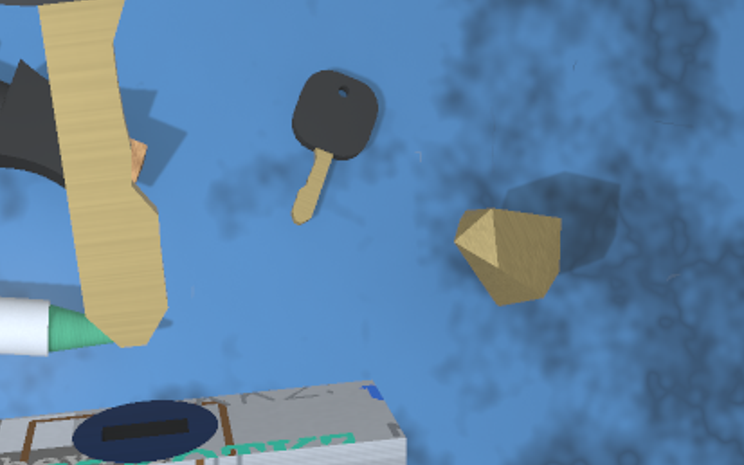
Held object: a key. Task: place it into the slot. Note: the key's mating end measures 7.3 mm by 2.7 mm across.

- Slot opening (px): (145, 429)
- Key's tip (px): (133, 340)
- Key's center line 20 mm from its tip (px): (101, 89)
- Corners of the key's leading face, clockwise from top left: (121, 336), (146, 334), (146, 345), (120, 347)
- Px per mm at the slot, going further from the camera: 4.5
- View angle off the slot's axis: 66°
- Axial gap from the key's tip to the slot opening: 8.5 mm
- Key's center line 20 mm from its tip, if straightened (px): (102, 89)
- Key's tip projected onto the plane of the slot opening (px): (144, 430)
